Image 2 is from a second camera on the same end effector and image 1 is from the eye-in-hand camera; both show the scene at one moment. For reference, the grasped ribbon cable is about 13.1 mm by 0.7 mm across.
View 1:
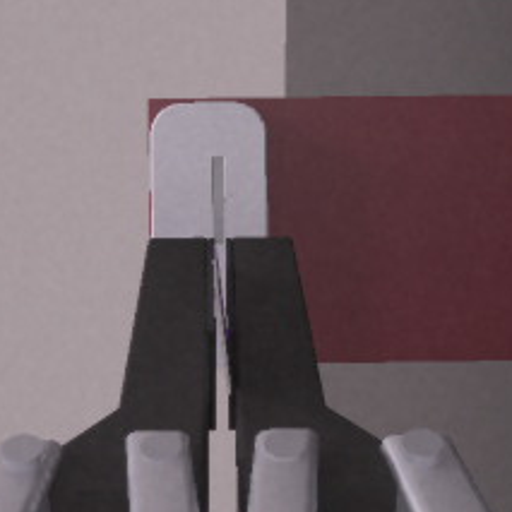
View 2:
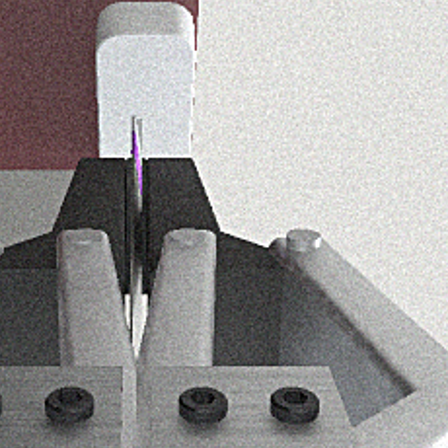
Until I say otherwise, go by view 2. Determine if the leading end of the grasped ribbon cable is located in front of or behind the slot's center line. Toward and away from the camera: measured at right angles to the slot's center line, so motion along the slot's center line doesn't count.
in front

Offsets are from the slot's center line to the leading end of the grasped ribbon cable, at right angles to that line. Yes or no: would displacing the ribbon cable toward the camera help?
No

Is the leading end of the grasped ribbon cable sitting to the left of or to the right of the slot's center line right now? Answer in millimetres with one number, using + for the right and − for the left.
0.1

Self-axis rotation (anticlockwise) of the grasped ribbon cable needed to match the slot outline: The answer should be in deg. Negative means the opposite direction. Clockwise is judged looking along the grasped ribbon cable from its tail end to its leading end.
-6

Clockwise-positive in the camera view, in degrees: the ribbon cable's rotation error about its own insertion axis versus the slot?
-6°

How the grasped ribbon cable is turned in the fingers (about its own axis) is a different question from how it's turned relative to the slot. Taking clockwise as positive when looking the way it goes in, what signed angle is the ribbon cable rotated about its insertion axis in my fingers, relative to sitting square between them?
-6°

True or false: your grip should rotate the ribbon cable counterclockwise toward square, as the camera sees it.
False

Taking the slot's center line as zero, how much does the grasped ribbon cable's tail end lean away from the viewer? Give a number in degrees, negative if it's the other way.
2

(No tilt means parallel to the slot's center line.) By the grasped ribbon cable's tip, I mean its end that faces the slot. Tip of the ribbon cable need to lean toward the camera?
No
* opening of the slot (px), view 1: [219, 200]
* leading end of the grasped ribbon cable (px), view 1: [219, 289]
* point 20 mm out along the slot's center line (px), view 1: [219, 210]
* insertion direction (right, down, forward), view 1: [-0.01, -0.06, 1.00]
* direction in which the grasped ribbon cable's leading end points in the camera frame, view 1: [-0.02, -0.03, 1.00]
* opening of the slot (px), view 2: [136, 145]
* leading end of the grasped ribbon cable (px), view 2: [137, 141]
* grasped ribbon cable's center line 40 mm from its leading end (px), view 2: [136, 314]
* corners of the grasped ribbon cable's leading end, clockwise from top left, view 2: [131, 115], [135, 115], [142, 165], [139, 165]
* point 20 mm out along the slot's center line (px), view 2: [136, 215]
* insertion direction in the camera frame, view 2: [0.00, -0.71, 0.70]
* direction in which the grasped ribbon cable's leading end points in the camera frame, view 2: [0.01, -0.73, 0.68]
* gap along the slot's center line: 12.7 mm
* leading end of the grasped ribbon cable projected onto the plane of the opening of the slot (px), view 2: [137, 97]
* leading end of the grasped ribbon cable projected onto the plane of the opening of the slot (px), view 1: [219, 278]
